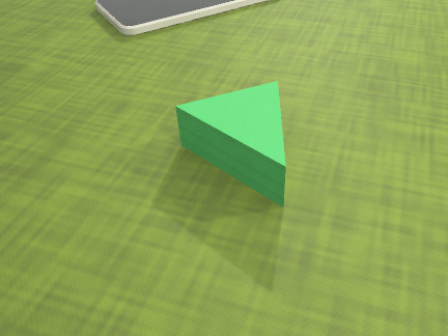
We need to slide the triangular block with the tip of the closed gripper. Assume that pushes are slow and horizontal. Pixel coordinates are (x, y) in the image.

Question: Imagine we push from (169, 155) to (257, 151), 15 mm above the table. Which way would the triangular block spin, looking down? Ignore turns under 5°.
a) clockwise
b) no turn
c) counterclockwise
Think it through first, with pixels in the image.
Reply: In the image, it goes mostly right.
The center of mass is at (245, 134).
The push's line passes below the center of mass.
Pushing right, below the center of mass, turns it counterclockwise.
Answer: c
